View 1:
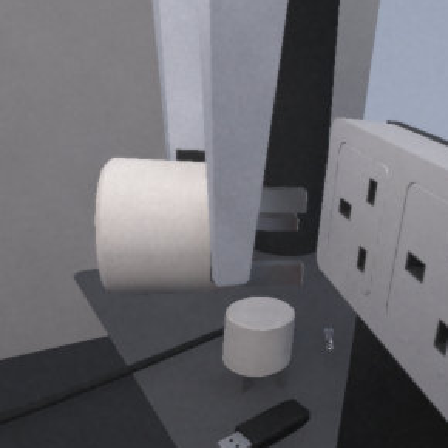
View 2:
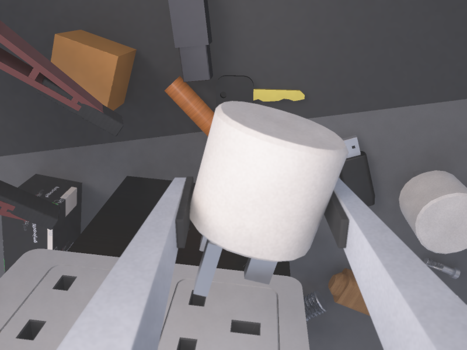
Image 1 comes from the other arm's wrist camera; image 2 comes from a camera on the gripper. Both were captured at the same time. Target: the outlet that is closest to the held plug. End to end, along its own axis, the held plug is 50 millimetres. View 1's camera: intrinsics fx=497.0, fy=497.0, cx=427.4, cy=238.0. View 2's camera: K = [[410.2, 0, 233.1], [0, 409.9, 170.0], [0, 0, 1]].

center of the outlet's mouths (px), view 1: (354, 216)
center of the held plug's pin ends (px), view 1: (300, 227)
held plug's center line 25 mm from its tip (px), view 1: (211, 226)
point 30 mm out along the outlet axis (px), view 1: (258, 216)
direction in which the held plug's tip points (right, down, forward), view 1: [0.93, 0.00, 0.38]
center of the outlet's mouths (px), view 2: (222, 324)
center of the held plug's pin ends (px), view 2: (232, 273)
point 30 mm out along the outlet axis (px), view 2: (229, 244)
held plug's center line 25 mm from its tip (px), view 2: (255, 204)
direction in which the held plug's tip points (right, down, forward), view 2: [-0.27, 0.90, 0.35]
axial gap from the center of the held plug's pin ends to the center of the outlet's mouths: 16.7 mm
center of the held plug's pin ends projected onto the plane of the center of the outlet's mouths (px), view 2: (228, 315)
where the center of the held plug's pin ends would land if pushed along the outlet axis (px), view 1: (350, 227)

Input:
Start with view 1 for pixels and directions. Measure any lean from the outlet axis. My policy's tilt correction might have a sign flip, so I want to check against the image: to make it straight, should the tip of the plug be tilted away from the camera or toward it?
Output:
The tip should be tilted away from the camera.

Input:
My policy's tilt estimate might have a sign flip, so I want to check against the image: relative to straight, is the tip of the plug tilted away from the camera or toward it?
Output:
The tip is tilted toward the camera.

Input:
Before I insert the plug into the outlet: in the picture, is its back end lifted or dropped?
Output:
Lifted

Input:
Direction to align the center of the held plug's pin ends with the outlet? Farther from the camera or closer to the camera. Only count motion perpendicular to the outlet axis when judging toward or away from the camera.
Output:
closer

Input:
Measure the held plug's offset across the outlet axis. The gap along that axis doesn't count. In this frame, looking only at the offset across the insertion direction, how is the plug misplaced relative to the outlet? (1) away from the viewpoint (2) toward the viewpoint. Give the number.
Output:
1

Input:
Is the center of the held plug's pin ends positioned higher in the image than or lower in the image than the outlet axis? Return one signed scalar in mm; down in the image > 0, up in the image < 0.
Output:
3.5

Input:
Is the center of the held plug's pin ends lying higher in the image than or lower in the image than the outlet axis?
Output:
lower

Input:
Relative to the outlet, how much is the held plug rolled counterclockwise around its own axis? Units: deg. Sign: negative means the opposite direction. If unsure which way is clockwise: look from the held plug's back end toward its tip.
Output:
4

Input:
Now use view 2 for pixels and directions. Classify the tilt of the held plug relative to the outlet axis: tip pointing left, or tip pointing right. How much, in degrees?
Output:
11° left

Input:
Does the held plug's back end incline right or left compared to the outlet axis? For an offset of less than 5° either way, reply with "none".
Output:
right

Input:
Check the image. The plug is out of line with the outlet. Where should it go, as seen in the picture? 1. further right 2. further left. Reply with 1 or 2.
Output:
2
